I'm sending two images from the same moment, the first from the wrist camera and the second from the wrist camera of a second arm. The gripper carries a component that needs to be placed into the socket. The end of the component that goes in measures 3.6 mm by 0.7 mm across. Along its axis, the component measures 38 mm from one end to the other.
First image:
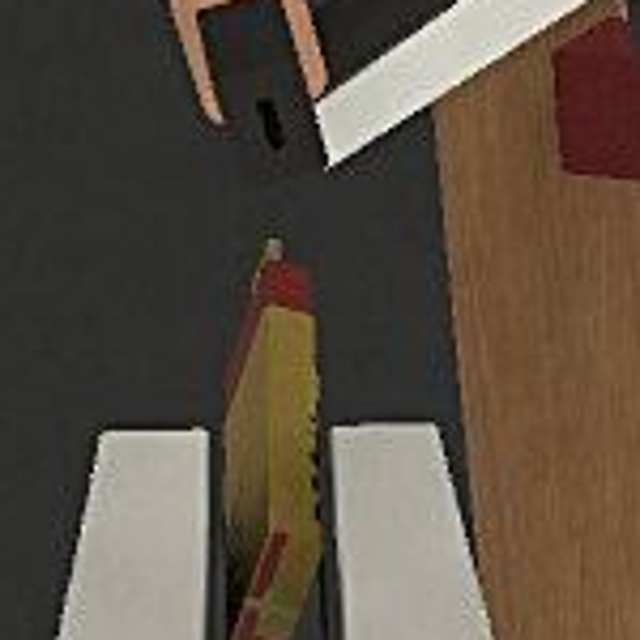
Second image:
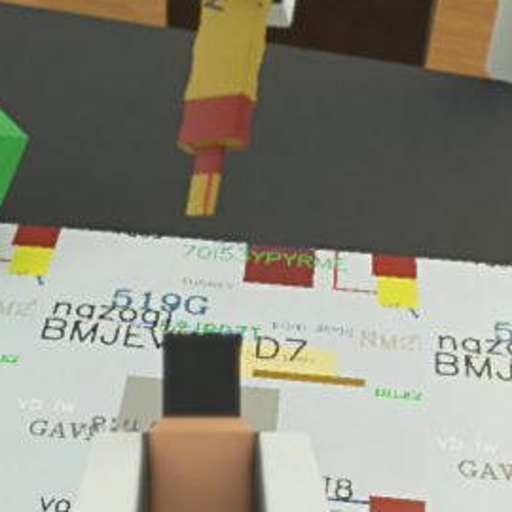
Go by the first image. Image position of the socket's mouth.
[271, 124]

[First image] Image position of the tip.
[265, 263]

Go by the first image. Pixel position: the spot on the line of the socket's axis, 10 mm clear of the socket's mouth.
[292, 205]

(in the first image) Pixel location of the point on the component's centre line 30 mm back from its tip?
[271, 519]

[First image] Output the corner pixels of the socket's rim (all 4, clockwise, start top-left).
[255, 102], [272, 97], [287, 147], [271, 152]

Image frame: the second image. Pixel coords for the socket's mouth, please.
[201, 336]

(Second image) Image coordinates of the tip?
[199, 214]

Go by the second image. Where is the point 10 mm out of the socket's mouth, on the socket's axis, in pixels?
[201, 251]

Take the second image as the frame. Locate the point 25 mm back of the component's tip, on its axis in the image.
[233, 23]

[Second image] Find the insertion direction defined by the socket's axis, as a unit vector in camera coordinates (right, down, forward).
[0.00, 1.00, -0.08]

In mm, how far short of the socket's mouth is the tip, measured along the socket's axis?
15.1 mm

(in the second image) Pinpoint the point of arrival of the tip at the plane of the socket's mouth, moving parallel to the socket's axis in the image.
[199, 339]

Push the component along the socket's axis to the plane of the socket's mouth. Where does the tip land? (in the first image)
[235, 137]

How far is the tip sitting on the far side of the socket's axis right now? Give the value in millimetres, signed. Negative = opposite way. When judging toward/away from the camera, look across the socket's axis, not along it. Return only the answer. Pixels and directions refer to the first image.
+0.3

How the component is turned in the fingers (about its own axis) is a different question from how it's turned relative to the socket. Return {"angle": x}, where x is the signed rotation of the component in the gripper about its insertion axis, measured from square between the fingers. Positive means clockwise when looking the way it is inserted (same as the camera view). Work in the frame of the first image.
{"angle": 18}

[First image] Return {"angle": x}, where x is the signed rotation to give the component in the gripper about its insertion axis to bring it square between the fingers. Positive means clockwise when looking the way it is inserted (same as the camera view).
{"angle": -18}

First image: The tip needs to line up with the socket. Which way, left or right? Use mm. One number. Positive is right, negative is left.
+2.5

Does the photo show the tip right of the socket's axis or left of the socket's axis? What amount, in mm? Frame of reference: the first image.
Left, 2.5 mm

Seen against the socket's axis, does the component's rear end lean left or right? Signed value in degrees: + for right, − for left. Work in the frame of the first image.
-5

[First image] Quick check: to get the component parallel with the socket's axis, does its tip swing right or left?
Left

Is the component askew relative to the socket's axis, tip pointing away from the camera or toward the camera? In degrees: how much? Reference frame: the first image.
Away, 9°

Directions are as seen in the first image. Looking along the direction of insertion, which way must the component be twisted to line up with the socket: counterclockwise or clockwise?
counterclockwise

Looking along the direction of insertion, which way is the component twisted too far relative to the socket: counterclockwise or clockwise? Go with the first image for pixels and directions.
clockwise

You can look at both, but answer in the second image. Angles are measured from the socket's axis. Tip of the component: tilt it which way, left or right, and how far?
9° to the right

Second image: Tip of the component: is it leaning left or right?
Left.

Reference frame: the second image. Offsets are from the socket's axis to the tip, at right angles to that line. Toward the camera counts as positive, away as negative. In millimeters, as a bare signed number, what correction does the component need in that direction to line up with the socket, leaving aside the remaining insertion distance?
2.5

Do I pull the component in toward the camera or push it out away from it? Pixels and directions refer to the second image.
Pull it in toward the camera, 2.5 mm.
